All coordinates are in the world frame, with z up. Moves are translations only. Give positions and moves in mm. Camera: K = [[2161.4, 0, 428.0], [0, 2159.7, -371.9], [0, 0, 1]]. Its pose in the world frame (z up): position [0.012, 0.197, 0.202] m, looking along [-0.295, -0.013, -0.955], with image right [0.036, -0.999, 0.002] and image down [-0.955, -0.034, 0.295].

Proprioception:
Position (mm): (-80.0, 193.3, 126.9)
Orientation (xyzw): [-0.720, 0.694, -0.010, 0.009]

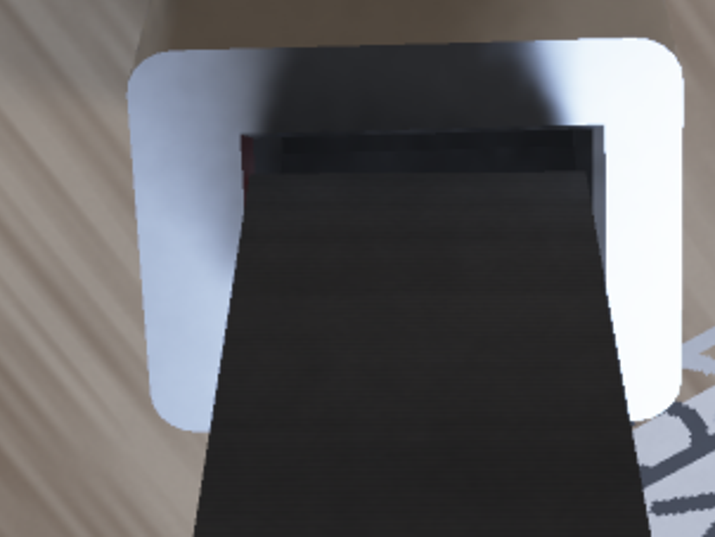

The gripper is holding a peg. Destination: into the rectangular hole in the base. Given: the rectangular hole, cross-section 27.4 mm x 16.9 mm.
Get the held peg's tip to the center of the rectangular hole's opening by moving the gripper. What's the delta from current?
(0.8, -0.6, -2.8)

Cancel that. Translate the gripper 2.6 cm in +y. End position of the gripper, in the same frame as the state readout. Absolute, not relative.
(-80.0, 219.3, 126.9)
